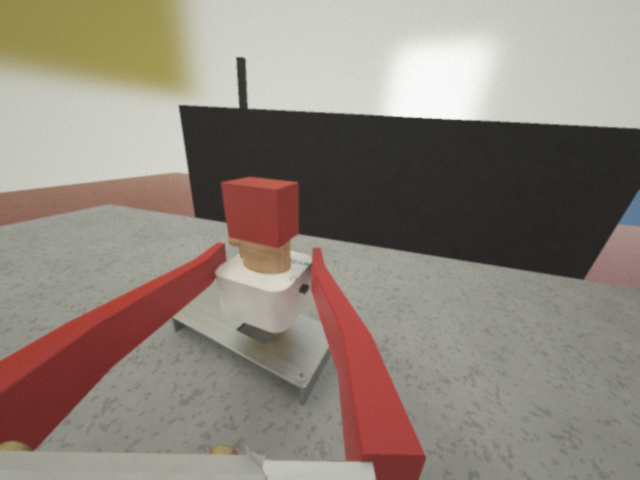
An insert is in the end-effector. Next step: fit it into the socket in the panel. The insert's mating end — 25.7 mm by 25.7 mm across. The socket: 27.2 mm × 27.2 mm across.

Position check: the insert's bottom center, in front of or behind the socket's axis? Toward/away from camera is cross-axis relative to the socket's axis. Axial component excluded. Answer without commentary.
in front

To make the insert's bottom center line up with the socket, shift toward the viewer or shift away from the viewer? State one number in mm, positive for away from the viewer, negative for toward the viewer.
+2.4

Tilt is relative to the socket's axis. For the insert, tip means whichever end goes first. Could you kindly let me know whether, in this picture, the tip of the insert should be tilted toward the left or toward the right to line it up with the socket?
The tip should be tilted toward the left.

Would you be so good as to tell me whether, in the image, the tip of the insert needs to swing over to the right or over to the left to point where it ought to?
It needs to swing 2.3° over to the left.

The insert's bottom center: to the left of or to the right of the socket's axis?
right

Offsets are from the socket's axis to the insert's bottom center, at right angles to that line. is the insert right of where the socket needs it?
yes

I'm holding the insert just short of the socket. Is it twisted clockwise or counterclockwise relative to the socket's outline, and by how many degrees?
Counterclockwise, 4.0 degrees.

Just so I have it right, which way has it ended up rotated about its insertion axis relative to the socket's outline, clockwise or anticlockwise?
Anticlockwise

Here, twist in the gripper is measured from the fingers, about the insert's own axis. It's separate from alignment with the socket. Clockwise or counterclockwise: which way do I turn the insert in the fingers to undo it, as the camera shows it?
counterclockwise

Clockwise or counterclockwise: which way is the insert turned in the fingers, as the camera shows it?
clockwise

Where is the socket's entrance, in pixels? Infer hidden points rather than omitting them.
[262, 325]

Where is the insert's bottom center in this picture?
[270, 324]

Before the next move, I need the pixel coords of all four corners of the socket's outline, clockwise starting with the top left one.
[236, 329], [259, 309], [286, 320], [265, 344]

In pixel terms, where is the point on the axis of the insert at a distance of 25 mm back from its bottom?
[269, 298]

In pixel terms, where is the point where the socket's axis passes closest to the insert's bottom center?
[262, 323]

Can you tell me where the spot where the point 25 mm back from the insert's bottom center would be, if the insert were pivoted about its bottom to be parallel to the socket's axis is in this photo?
[270, 298]

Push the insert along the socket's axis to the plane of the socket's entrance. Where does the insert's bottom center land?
[270, 326]

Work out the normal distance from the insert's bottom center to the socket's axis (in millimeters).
7.0
